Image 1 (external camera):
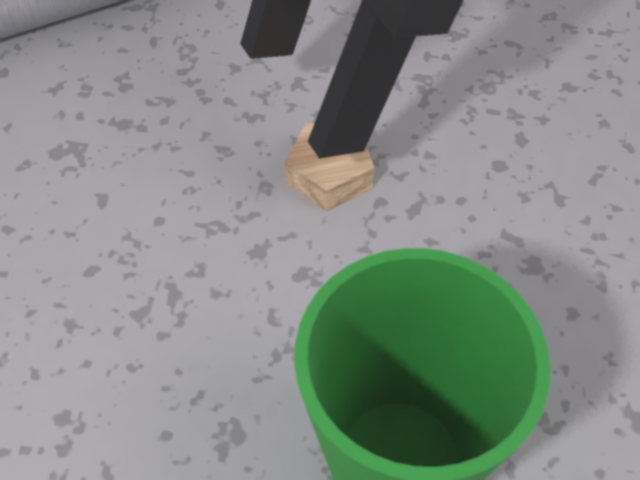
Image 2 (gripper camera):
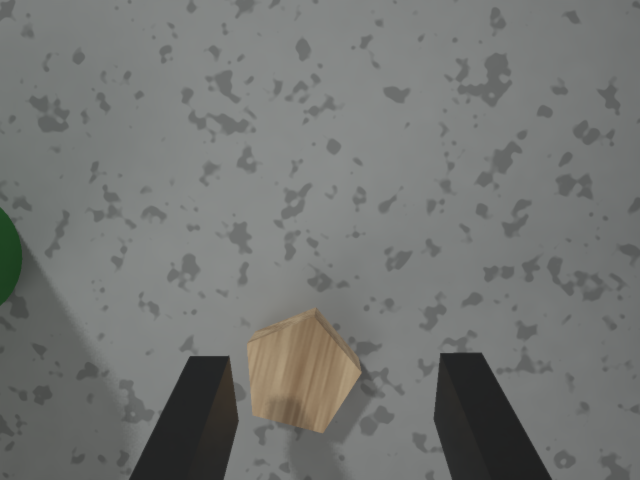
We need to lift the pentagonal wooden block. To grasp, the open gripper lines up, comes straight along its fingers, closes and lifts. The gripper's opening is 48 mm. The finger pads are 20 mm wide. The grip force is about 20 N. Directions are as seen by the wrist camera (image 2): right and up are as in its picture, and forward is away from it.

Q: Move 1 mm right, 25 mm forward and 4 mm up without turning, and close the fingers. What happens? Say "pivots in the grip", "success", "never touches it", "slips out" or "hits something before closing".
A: hits something before closing

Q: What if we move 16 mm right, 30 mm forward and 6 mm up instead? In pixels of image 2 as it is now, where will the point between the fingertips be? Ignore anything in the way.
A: (380, 330)

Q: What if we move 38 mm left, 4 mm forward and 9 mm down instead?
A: (183, 413)

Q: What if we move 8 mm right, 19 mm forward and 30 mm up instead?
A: (361, 256)
